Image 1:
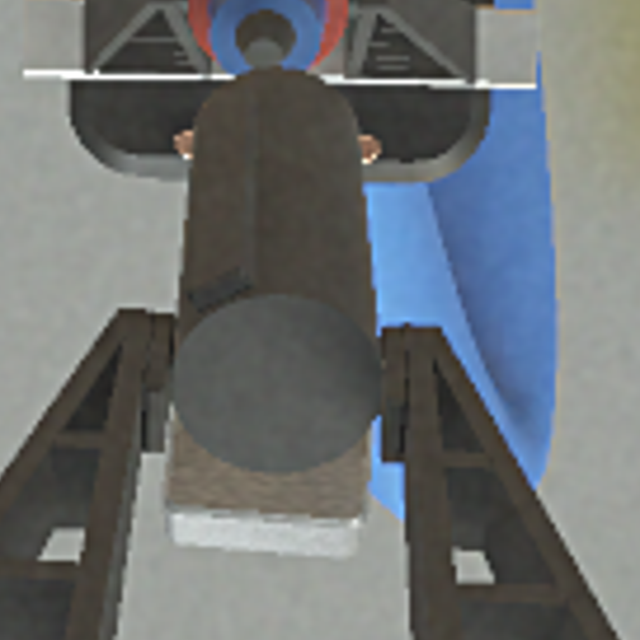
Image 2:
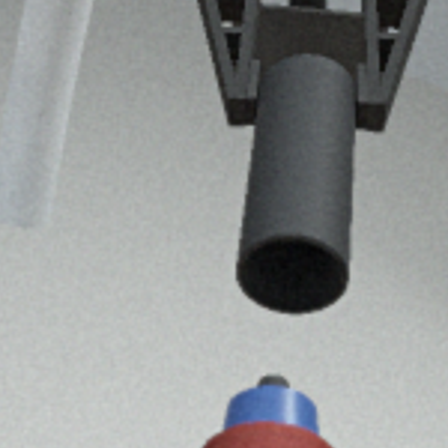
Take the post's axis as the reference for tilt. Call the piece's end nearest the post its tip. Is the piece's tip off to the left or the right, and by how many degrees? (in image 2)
The left, 2°

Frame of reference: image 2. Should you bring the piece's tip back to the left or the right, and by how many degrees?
The right, 2°

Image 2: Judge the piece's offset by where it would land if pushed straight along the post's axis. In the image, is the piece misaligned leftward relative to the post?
No

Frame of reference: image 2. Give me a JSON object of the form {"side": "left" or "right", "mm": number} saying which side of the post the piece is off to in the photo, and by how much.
{"side": "right", "mm": 2}

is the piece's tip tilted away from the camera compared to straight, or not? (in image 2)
no

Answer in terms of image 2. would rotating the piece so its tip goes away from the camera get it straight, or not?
yes

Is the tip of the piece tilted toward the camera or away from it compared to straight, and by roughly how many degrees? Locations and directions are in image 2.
Toward the camera, 4°
